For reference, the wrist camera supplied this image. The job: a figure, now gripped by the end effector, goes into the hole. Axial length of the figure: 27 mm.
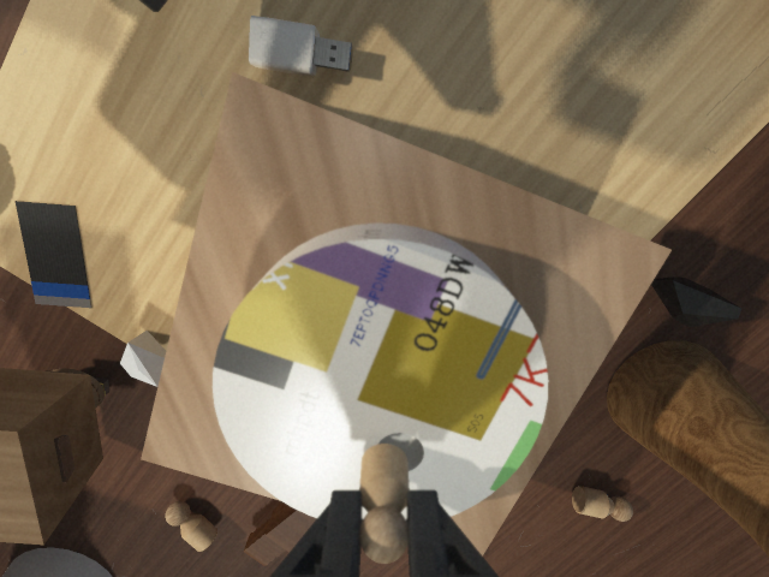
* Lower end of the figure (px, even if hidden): [384, 460]
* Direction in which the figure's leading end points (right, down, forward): [0.00, -0.37, 0.93]
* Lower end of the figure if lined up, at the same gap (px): [399, 458]
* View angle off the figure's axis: 44 degrees
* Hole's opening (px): [399, 453]
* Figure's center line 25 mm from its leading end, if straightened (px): [383, 545]
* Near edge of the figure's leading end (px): [384, 443]
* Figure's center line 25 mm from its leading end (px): [384, 549]
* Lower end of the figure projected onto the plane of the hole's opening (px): [384, 455]

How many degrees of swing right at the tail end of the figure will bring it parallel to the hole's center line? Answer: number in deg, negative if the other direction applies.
0
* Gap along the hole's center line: 1.9 mm

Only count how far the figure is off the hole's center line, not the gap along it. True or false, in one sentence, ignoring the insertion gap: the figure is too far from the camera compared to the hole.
True, it is too far from the camera.
